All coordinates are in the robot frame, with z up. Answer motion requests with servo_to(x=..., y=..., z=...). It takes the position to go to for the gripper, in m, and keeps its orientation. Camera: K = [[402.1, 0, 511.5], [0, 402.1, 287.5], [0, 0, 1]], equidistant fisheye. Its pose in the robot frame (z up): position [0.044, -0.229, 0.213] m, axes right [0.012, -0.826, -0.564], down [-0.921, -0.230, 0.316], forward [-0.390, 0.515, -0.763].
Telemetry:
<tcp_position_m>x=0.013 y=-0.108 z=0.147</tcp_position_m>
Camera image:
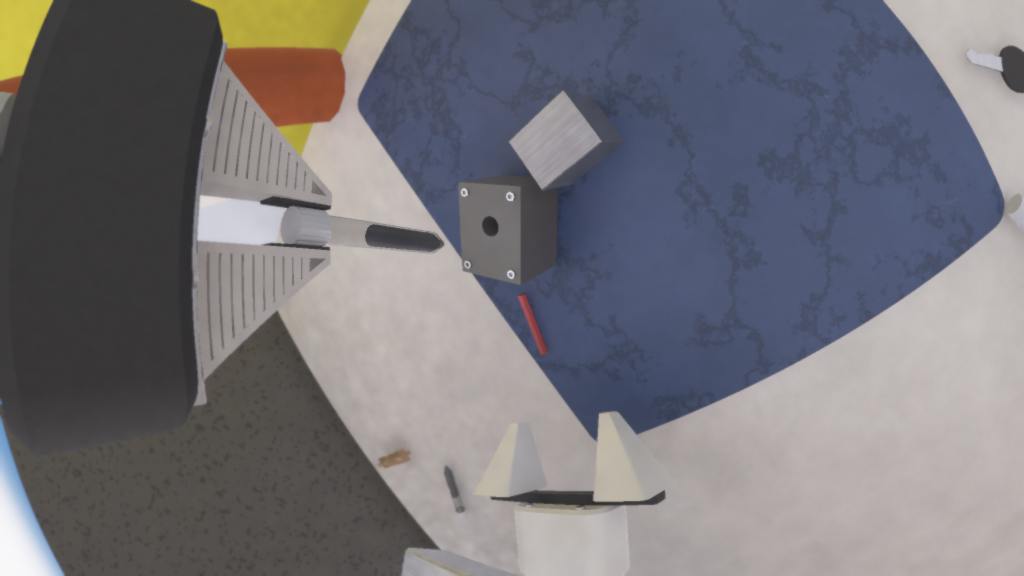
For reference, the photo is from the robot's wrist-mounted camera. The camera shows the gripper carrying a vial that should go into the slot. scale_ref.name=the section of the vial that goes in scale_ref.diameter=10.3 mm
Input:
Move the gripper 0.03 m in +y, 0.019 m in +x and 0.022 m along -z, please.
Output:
servo_to(x=0.032, y=-0.078, z=0.125)
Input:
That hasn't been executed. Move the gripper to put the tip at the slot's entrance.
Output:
servo_to(x=0.014, y=-0.108, z=0.109)
